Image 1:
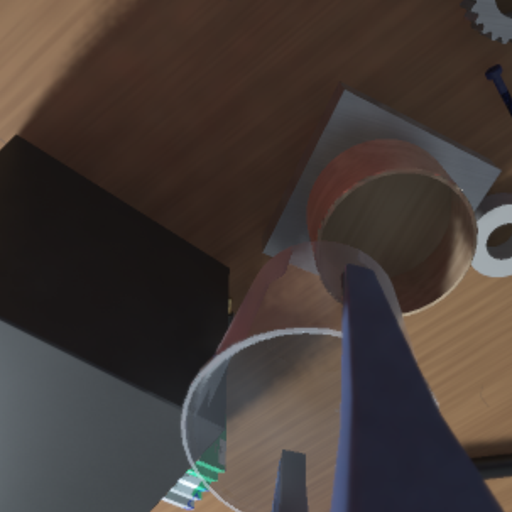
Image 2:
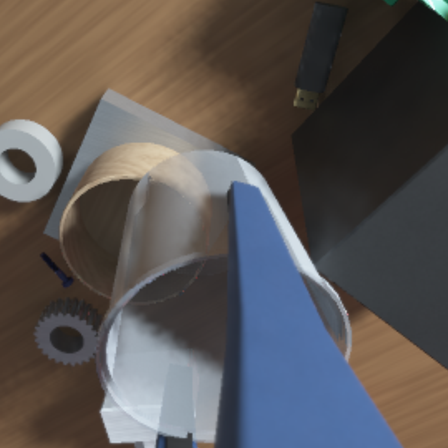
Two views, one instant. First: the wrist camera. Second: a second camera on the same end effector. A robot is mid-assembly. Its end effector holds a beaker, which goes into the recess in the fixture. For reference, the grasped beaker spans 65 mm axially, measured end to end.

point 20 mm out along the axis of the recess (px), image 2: (122, 275)
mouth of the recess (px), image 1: (396, 248)
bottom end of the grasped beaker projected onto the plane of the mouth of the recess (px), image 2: (203, 205)
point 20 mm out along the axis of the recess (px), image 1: (411, 278)
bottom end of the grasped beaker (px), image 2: (201, 217)
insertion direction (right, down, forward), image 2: [0.08, -0.51, 0.86]
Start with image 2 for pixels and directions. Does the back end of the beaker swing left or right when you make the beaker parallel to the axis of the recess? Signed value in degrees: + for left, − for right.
+9.3
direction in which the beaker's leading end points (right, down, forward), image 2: [-0.07, -0.56, 0.83]
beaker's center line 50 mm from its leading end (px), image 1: (314, 403)
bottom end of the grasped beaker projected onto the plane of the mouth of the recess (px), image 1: (319, 296)
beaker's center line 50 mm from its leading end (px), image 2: (217, 318)
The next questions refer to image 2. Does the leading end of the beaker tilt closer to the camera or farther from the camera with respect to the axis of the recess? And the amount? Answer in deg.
closer, 1.3 degrees
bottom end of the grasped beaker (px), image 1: (322, 310)
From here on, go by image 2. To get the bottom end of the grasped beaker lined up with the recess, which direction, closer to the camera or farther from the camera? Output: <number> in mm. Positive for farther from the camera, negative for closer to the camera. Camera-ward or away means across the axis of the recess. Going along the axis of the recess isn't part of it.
+21.5
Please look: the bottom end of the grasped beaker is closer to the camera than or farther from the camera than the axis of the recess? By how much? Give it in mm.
closer, 21.5 mm
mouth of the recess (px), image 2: (132, 244)
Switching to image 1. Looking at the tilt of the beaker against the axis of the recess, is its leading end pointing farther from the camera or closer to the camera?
farther
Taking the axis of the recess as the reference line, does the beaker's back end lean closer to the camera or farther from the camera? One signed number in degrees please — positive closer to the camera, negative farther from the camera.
+6.1
